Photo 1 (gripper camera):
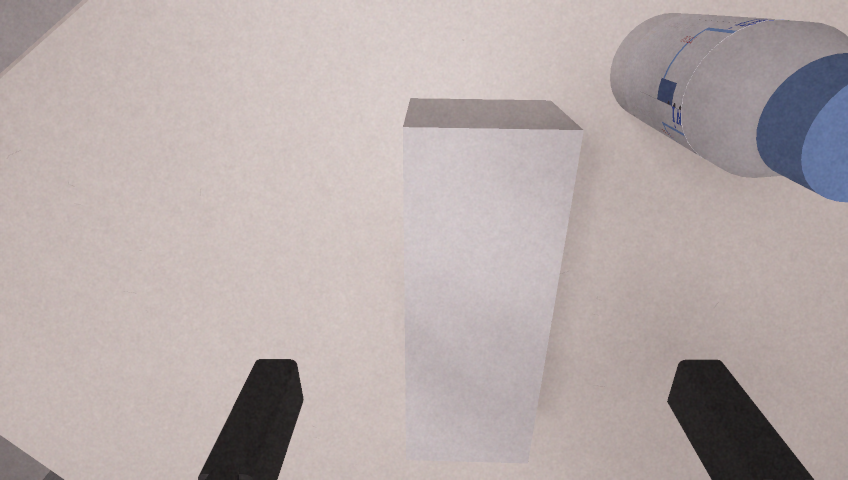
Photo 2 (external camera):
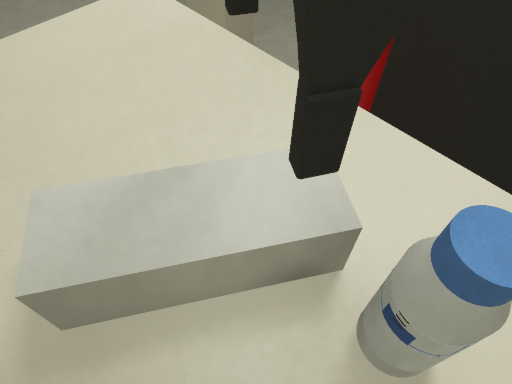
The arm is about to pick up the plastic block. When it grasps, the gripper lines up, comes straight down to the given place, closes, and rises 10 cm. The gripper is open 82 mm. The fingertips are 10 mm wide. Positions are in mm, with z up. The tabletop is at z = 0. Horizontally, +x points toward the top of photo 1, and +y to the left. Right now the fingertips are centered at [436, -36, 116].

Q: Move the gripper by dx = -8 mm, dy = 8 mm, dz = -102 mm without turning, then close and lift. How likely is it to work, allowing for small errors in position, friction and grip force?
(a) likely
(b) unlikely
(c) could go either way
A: c
